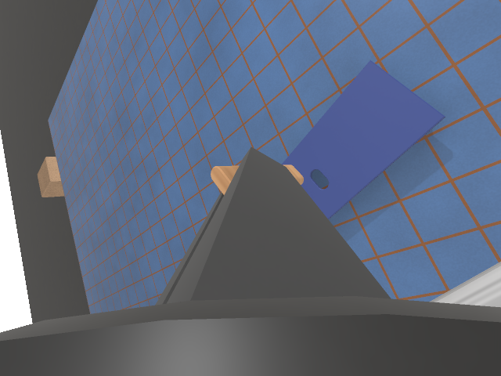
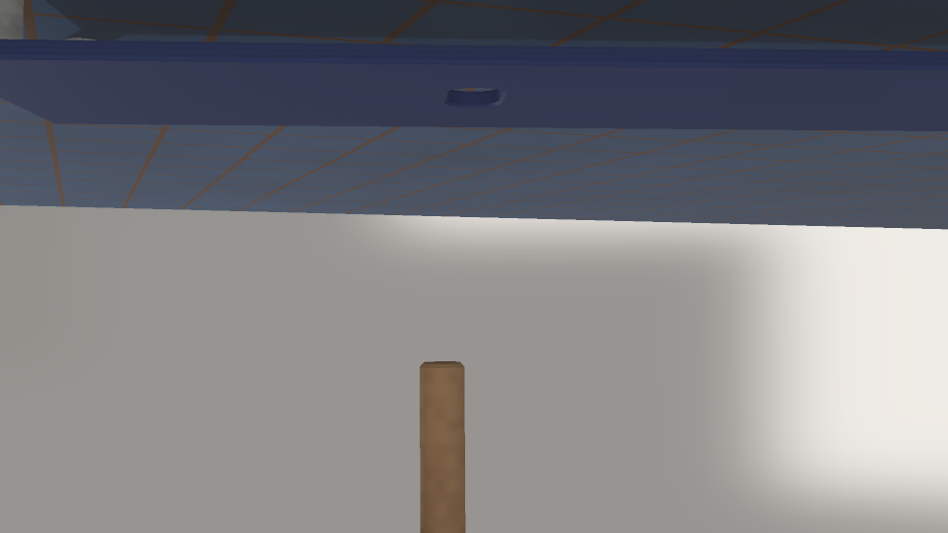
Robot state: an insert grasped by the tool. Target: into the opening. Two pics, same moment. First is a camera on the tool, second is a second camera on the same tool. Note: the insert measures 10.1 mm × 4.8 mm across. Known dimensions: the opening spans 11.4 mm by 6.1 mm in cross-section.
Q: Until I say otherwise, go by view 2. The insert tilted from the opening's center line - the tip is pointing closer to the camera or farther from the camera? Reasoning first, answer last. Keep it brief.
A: If it were straight, the insert would be seen about 94° from end-on
It's seen about 92° from end-on
Its back end leans 94 - 92 = 2° closer to the camera, so its tip points farther from the camera
Answer: farther
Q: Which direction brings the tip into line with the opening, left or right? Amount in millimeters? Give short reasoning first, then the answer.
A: Tip at x=442, y=362, opening at x=474, y=98
Gap along the axis ≈ 29.5 mm
Pushed straight in, it lands at x=442, y=97
Its miss has a component of 32.4 px left
Scale that way ≈ 8.97 px/mm
Offset = 32.4 / 8.97 = 3.6 mm
Answer: right, 3.6 mm
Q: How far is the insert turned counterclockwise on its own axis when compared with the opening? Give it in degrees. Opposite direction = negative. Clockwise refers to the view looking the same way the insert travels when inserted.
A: 2
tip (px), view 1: x=294, y=175
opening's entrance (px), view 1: x=319, y=179
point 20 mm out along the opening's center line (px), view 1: x=299, y=180
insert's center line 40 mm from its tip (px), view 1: x=228, y=180
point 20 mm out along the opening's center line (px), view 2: x=474, y=277
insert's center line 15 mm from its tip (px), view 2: x=442, y=499
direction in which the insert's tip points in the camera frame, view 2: [-0.01, -1.00, 0.06]
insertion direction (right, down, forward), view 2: [0.00, -1.00, 0.02]
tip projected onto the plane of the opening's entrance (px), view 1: x=323, y=174
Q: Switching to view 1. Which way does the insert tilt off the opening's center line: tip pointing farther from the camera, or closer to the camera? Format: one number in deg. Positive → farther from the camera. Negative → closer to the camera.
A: 1
